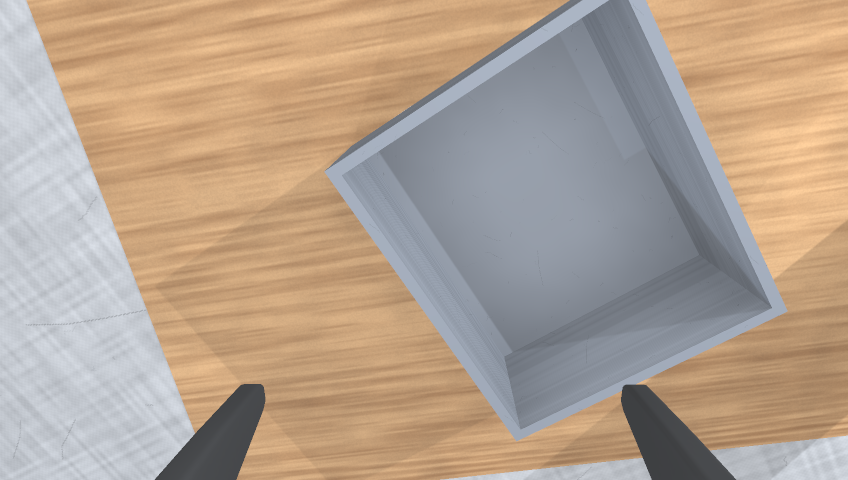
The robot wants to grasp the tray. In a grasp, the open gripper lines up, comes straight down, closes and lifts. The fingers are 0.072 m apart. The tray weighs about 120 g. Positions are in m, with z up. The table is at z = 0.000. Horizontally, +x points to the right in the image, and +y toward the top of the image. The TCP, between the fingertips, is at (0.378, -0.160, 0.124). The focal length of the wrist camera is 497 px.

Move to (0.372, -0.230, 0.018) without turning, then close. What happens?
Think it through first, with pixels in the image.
Open fingertips: (344, 378) and (504, 378)
Their height above the table: 0.018 m
Way in: a finger hits the tray at (523, 437).
Answer: A finger hits the tray on the way in.
